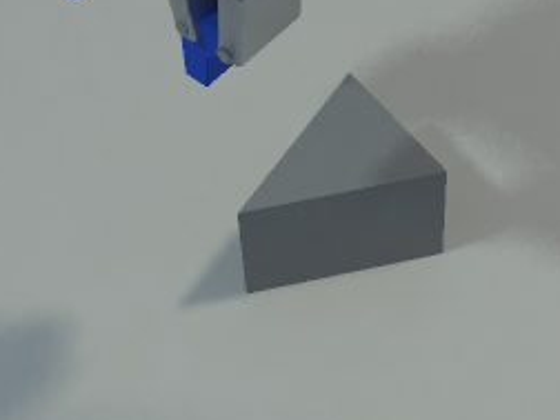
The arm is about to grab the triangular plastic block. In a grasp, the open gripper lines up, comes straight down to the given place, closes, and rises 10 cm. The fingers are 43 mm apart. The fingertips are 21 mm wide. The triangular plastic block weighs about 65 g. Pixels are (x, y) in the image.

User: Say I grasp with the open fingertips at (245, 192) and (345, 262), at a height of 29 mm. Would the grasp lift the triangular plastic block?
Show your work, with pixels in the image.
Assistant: Way in: clear.
The fingers overlap it by 16 mm from their tips.
Width at the pads: 22 mm
Once gripped, the pads press on it about 25° from head-on.
Weight: about 65 g
Center of mass: (346, 193), 24 mm horizontally from the middle of where it's gripped
The pads can hold that.
Answer: Yes
